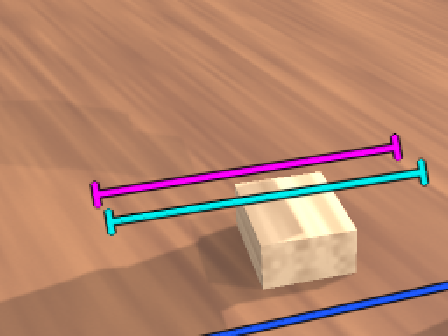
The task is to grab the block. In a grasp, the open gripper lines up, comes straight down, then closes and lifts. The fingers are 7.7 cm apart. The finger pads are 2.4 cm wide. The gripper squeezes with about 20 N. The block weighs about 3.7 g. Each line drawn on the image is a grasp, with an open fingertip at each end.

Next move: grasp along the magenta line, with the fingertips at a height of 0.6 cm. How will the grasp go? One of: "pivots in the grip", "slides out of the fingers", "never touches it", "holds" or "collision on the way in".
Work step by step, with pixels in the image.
Open fingertips: (96, 194) and (396, 147)
Way in: clear.
Between the pads: nothing. They close 0.2 cm to the side of it.
Answer: never touches it
